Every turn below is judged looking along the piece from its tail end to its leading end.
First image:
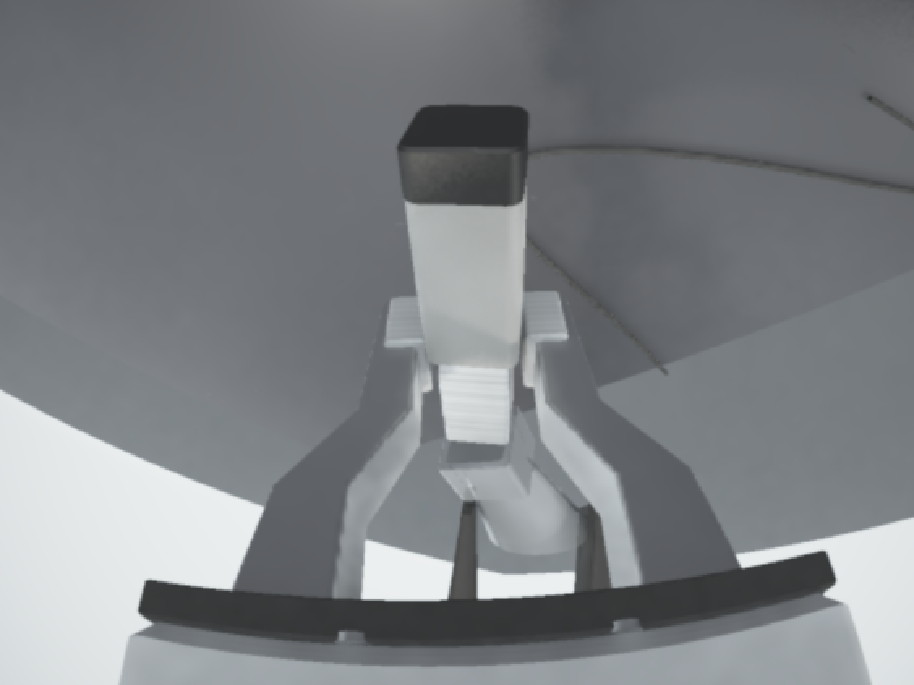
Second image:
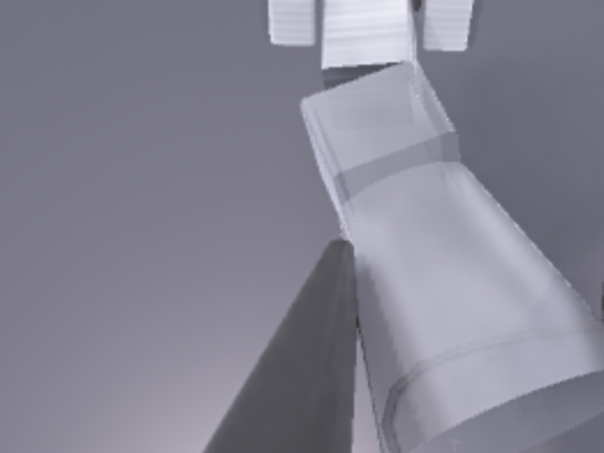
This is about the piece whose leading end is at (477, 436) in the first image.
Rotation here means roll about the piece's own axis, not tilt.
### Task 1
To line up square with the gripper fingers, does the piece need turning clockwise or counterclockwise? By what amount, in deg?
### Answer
Clockwise, 6°
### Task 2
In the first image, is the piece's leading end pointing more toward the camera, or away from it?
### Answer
Toward
